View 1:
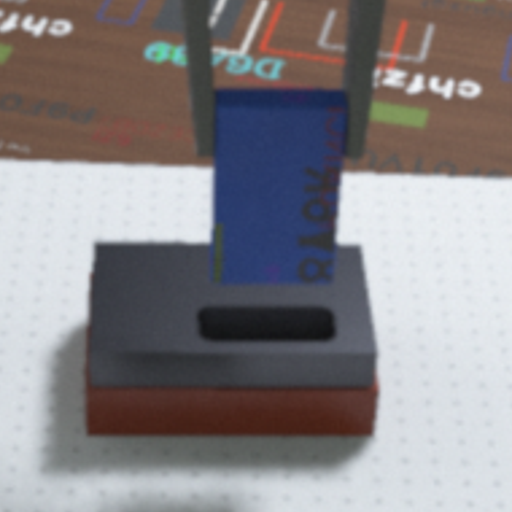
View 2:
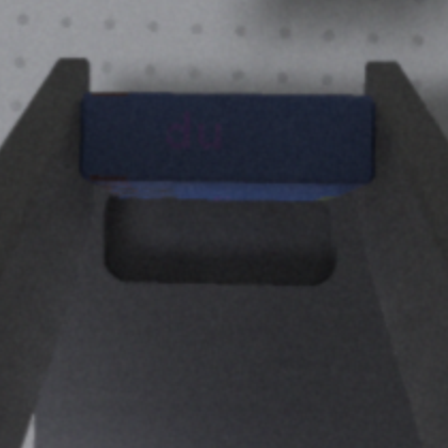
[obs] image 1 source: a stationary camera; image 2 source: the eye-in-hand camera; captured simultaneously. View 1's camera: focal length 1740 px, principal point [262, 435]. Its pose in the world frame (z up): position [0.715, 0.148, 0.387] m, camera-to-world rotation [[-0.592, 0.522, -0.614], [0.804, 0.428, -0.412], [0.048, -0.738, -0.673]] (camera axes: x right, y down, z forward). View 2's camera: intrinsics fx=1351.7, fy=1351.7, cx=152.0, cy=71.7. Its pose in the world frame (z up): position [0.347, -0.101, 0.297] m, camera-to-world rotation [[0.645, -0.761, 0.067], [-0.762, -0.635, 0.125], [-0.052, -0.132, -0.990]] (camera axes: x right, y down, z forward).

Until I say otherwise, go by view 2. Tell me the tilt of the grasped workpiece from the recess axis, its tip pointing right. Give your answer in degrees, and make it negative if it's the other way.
0

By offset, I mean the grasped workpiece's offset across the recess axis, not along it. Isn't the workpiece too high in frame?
Yes

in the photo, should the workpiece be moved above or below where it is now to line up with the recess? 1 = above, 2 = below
2
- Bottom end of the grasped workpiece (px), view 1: [271, 274]
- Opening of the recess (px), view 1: [266, 323]
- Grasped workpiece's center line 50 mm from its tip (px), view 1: [278, 134]
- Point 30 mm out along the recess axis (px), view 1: [271, 248]
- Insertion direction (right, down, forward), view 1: [-0.05, 0.74, 0.67]
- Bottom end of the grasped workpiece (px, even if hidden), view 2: [223, 166]
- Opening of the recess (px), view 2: [219, 235]
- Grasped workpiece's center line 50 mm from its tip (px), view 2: [226, 144]
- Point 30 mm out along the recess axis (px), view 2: [219, 232]
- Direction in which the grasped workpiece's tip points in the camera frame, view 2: [0.04, 0.13, 0.99]
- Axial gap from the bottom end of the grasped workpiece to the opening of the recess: 28.8 mm
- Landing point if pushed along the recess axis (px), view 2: [223, 175]
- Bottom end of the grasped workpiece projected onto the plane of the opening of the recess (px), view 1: [266, 346]

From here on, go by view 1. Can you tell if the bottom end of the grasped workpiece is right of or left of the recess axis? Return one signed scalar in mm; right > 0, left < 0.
0.5

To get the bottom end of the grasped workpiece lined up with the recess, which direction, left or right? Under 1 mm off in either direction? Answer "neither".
neither
